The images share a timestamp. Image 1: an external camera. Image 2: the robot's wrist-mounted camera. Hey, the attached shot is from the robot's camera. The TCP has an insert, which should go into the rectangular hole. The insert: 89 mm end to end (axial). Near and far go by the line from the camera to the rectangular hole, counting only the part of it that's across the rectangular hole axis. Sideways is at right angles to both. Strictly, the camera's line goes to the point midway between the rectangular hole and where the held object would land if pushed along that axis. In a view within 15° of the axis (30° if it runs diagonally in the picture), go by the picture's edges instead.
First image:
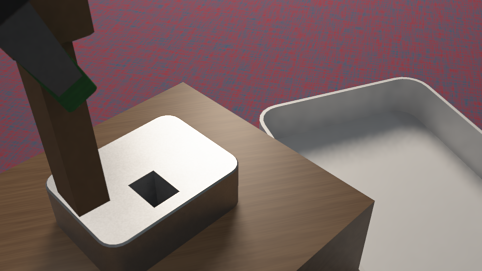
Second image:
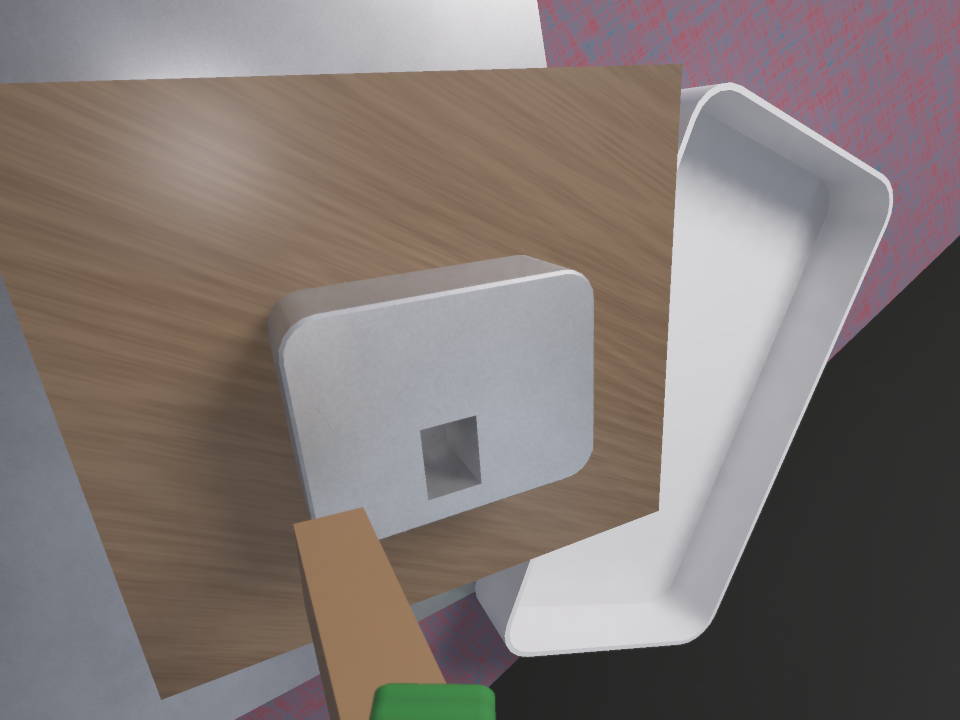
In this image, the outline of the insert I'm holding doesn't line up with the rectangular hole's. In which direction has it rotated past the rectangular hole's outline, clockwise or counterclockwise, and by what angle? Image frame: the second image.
Clockwise, 4°.

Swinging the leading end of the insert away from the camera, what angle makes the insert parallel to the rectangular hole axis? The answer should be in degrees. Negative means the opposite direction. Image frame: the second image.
-2

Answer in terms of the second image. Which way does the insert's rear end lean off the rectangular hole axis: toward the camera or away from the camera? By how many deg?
2° toward

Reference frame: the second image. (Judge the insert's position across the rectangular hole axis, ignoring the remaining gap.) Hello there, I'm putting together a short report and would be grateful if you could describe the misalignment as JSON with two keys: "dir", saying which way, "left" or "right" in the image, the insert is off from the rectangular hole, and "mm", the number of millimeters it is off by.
{"dir": "left", "mm": 28}

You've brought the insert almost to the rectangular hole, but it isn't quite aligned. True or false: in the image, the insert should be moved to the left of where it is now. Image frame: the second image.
False
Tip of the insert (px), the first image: [84, 197]
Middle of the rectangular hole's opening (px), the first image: [153, 188]
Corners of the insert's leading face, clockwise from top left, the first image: [60, 193], [87, 180], [108, 201], [80, 216]
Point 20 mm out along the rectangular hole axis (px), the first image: [148, 149]
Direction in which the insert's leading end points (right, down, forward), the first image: [0.02, 0.79, 0.61]
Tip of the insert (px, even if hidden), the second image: [333, 553]
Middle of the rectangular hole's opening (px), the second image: [452, 458]
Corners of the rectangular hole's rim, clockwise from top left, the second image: [419, 430], [476, 415], [481, 483], [428, 500]
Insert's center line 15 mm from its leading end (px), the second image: [352, 610]
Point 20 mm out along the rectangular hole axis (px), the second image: [492, 507]
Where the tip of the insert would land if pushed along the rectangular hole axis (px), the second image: [316, 503]
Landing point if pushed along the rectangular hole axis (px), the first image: [92, 229]

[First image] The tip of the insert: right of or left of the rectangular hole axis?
Left

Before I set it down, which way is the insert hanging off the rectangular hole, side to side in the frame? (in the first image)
Left

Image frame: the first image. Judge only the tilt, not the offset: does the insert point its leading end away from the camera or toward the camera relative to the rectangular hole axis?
Toward

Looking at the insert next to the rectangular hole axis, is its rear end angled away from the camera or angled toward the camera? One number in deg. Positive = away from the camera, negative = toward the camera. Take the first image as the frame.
2
